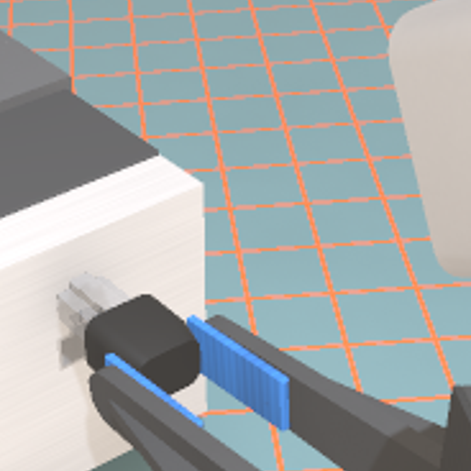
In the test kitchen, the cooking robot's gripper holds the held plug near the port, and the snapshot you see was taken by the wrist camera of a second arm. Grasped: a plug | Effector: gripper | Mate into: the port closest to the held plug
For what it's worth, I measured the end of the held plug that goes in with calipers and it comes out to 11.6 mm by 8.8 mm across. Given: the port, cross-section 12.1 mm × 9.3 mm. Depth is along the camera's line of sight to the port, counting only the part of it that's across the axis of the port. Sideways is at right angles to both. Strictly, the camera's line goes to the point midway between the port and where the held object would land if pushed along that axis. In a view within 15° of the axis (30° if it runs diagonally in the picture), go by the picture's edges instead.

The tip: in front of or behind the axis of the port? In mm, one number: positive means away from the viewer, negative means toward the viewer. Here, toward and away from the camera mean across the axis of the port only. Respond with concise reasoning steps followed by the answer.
Tip at (80, 296), port at (84, 343)
Gap along the axis ≈ 2.0 mm
Pushed straight in, it lands at (74, 292)
Its miss has a component of 40.8 px toward the viewer
Scale that way ≈ 3.17 px/mm
Offset = 40.8 / 3.17 = 12.9 mm
So: -12.9
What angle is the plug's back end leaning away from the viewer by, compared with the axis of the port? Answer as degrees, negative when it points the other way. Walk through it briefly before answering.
If it were straight, the plug would be seen about 45° from end-on
It's seen about 45° from end-on
Its back end leans 45 - 45 = 0°
So: 0
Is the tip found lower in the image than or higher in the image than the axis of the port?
Higher
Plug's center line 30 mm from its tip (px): (161, 365)
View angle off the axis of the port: 47 degrees
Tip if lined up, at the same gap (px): (89, 347)
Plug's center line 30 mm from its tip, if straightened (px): (162, 366)
